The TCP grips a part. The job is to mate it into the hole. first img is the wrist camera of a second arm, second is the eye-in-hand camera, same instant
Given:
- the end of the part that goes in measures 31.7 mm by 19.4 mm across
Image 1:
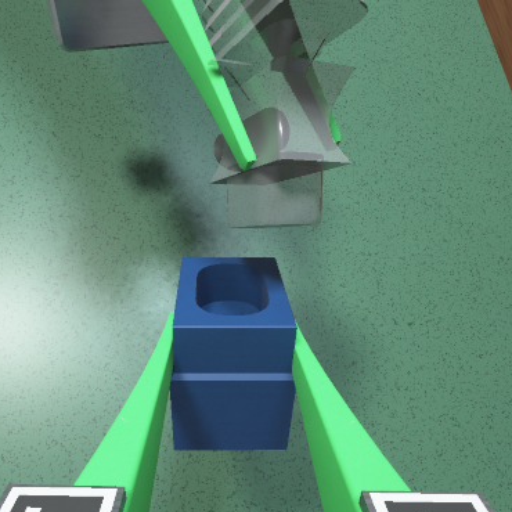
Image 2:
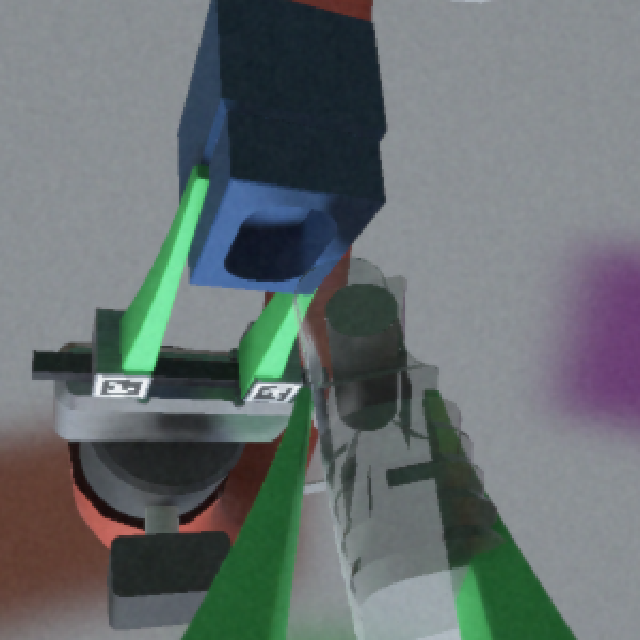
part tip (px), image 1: [271, 226]
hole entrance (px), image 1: [231, 286]
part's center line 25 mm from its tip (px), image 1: [272, 133]
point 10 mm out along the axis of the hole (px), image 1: [232, 255]
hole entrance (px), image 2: [278, 248]
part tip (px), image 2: [340, 311]
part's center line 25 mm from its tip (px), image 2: [365, 402]
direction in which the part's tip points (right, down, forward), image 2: [-0.19, -0.80, 0.58]
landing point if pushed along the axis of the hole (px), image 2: [334, 242]
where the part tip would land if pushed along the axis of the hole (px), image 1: [267, 279]
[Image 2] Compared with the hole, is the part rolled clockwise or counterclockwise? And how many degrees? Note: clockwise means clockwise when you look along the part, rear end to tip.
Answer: 23° counterclockwise
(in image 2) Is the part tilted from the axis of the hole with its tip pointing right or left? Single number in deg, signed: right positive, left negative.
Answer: -6
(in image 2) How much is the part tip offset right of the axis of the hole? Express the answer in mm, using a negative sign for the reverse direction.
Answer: +12.6
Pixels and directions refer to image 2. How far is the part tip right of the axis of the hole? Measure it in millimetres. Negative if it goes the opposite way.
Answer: +12.6
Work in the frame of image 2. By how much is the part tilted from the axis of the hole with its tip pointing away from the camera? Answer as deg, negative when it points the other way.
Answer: +20
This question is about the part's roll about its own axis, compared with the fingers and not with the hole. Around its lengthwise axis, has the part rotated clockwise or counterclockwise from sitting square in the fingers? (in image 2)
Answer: counterclockwise
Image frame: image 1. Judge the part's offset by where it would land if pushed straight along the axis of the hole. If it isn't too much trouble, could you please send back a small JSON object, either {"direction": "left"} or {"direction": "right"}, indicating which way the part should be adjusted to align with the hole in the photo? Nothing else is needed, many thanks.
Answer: {"direction": "left"}
